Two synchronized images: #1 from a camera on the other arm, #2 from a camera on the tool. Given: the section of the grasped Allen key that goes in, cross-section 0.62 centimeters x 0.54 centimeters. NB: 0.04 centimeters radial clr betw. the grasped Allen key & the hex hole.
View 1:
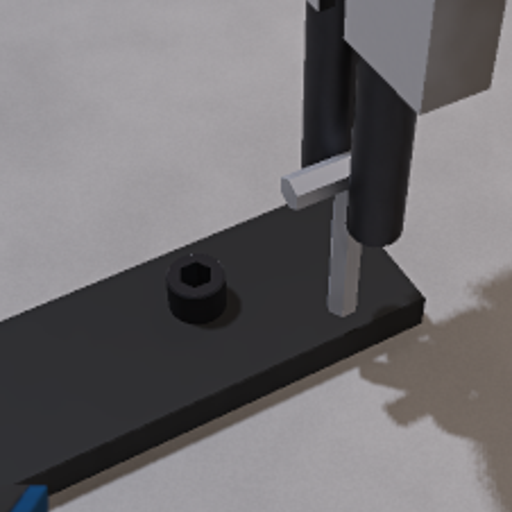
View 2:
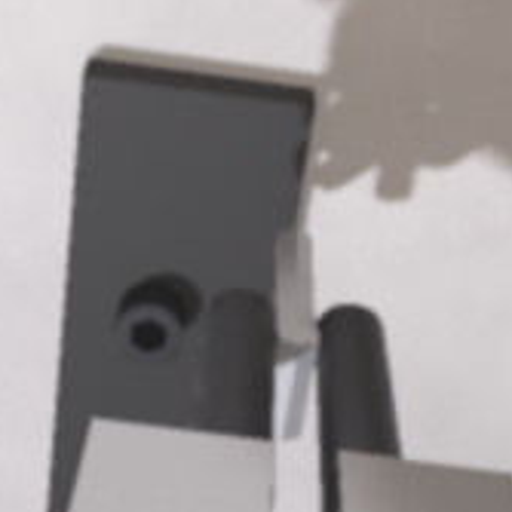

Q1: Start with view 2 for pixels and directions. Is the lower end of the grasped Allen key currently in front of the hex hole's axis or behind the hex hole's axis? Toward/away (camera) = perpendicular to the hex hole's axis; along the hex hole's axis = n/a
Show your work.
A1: View 2: leading end at [293, 242], hex hole at [148, 336]
View 1: leading end at [341, 306], hex hole at [195, 274]
Let g be the gap along the axis, d the offset away from view 2's camera, and s the offset to the right in view 2
s ≈ 23.1 mm
In view 2 it looks -18.1 mm out along the axis: 0.52 g + 0.85 d - 0.09 s = -18.1
In view 1 it looks -8.3 mm out along the axis: 0.66 g - 0.36 d - 0.66 s = -8.3
Solving: g = 0.2 mm, d = -19.0 mm
=> in front
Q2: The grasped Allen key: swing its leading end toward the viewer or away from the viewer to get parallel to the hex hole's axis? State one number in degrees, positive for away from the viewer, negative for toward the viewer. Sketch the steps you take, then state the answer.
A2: Leading end at [293, 242]
30 mm back along its center line: [294, 333]
If it were straight, that would be at [300, 338]
The difference has a component of 4.4 px toward the viewer
At about 6.17 px/mm, that's 4.4 / 6.17 = 0.7 mm
Its tail end leans asin(0.7 / 30) = 1° that way, so its leading end points away from the viewer
=> -1
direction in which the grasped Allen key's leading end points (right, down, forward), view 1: [-0.02, 0.62, 0.78]
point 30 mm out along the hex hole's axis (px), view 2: [133, 441]
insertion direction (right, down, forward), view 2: [-0.01, -0.46, 0.89]
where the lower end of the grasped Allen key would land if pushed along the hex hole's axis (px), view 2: [293, 241]
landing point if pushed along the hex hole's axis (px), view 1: [341, 307]
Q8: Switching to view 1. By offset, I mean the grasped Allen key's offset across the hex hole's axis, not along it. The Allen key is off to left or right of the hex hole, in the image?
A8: Right
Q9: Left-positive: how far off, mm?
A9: -28.6 mm
